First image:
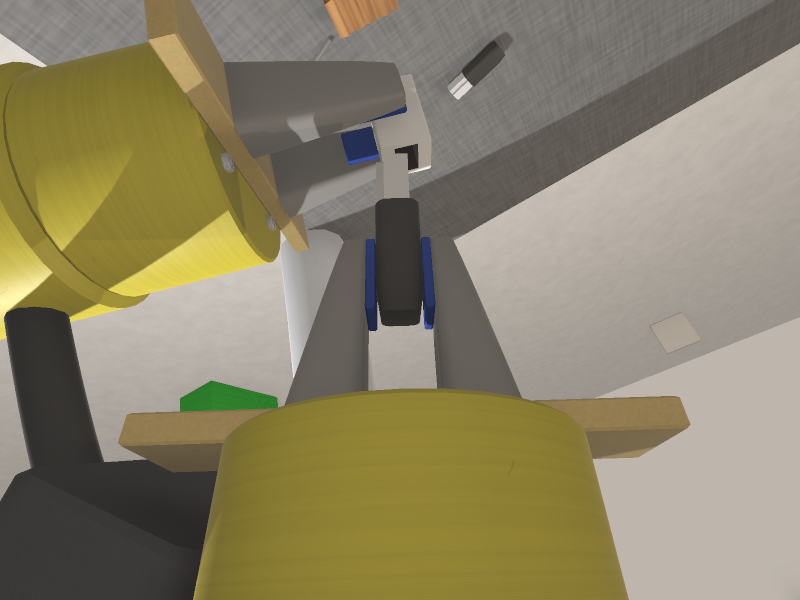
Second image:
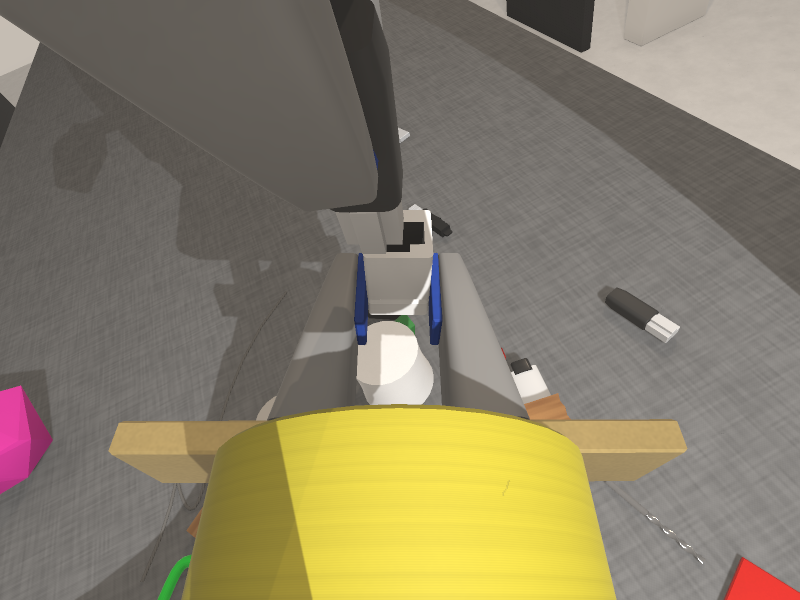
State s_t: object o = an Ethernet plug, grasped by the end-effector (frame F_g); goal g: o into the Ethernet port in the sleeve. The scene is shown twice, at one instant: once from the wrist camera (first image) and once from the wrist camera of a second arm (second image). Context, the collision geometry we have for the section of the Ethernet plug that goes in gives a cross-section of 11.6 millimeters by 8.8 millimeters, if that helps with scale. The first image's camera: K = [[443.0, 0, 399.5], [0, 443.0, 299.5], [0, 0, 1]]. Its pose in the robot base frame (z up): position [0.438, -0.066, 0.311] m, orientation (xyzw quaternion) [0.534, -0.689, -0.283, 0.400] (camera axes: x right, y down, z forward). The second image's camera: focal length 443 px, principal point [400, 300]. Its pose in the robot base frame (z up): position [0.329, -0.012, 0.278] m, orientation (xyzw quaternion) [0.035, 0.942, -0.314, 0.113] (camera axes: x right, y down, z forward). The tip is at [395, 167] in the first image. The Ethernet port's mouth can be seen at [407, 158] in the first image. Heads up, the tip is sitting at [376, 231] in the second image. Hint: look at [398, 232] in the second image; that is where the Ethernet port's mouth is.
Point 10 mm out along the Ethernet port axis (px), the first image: [415, 187]
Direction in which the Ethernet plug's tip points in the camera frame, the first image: [-0.03, -0.92, 0.38]
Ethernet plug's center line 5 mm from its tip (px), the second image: [372, 218]
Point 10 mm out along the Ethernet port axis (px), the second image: [398, 199]
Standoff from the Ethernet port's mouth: 5.0 mm
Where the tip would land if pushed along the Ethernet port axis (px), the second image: [377, 247]
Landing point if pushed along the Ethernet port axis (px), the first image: [391, 152]
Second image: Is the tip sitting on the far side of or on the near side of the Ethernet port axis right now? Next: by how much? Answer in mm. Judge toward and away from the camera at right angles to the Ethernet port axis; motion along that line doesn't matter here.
Near side, 4.2 mm
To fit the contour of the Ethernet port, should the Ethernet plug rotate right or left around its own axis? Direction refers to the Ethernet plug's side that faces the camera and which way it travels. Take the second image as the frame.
Right
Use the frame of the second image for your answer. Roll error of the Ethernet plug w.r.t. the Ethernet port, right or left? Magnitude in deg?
Left, 3°
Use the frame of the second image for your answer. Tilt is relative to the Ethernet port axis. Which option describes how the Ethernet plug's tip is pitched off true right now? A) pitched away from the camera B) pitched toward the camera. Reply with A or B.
A
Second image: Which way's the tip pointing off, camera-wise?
Away from the camera.
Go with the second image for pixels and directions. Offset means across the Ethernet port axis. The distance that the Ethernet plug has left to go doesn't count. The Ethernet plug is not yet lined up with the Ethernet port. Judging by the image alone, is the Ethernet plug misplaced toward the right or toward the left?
Toward the left
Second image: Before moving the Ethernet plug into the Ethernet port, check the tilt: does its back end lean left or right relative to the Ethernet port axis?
Left
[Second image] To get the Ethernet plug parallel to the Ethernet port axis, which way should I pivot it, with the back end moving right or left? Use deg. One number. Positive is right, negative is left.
5
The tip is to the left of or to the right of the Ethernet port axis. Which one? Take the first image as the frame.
Left
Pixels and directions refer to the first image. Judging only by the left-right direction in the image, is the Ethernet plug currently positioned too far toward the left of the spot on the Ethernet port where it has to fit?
Yes
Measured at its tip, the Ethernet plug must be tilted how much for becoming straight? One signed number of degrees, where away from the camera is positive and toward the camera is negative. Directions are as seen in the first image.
-6°
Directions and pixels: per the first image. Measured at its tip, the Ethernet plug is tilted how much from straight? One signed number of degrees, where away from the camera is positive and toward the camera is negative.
+6°
